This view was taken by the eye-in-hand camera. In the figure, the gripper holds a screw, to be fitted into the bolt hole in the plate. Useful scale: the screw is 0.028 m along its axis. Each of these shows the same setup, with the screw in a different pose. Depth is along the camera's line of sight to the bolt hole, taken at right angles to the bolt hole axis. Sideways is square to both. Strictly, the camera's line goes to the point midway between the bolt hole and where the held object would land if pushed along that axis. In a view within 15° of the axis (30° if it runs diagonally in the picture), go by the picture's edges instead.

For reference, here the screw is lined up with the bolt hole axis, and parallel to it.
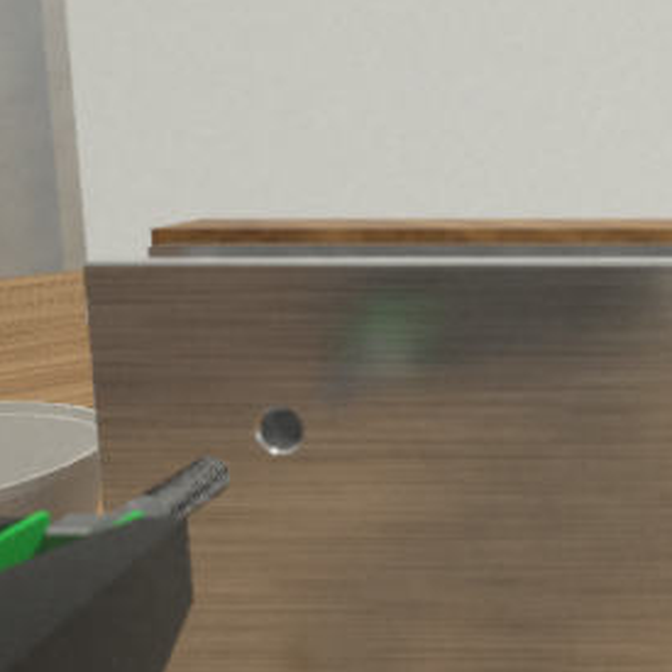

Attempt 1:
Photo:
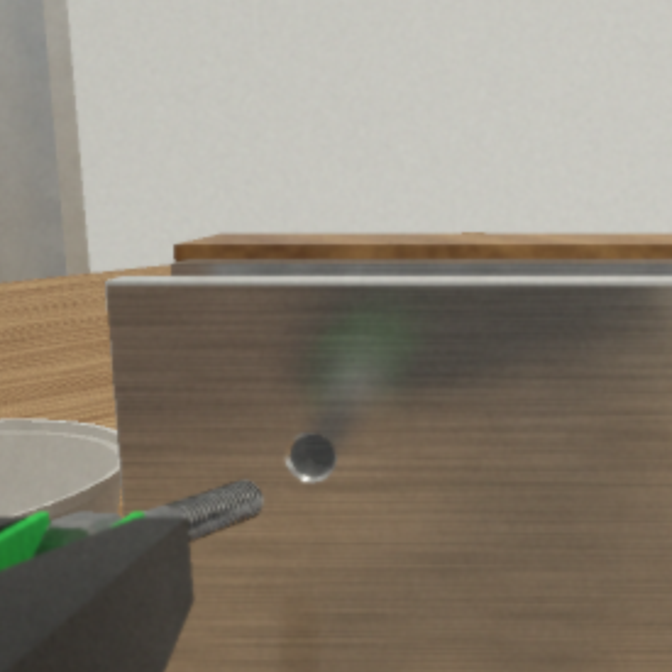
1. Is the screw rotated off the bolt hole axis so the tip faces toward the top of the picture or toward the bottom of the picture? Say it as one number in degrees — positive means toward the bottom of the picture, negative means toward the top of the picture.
7
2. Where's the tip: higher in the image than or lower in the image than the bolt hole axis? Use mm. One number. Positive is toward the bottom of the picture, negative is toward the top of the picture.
1
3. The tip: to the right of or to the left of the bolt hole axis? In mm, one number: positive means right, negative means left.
-3
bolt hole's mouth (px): (310, 457)
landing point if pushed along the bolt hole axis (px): (289, 466)

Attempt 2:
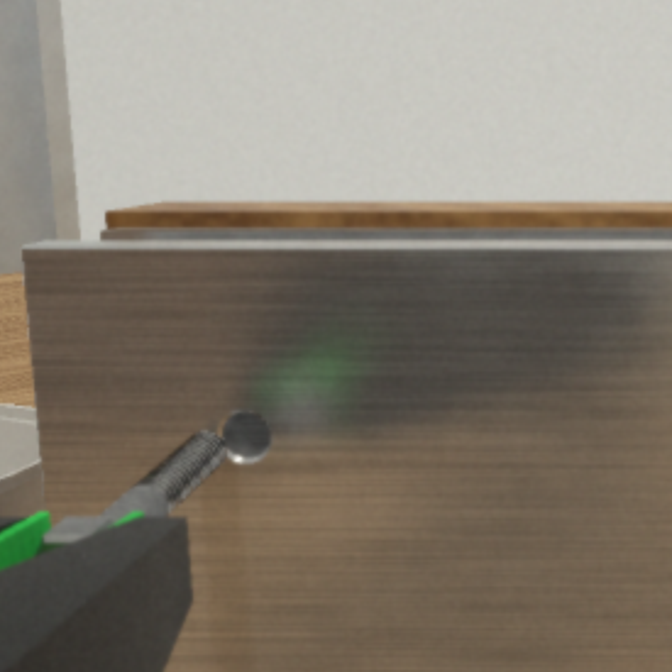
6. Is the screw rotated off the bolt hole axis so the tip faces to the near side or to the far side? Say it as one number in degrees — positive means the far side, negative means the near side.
-4
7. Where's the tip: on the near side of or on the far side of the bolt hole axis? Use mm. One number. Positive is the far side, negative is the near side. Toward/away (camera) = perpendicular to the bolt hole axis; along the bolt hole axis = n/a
4
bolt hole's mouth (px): (244, 436)
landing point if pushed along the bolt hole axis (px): (216, 443)
